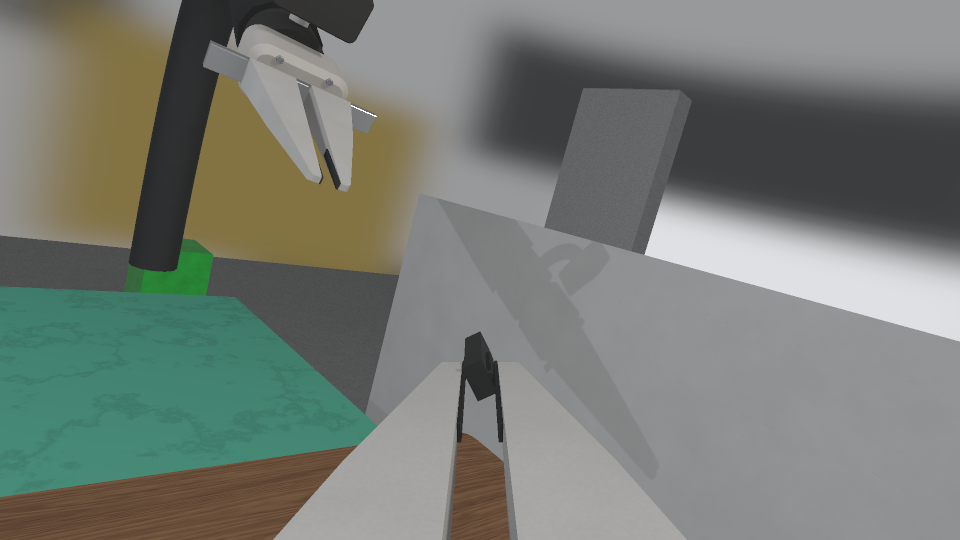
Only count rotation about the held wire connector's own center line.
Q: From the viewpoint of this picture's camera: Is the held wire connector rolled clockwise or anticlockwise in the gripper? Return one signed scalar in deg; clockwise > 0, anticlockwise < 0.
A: -25
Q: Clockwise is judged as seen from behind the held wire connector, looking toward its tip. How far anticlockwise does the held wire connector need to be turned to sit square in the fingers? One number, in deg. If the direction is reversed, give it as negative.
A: -25
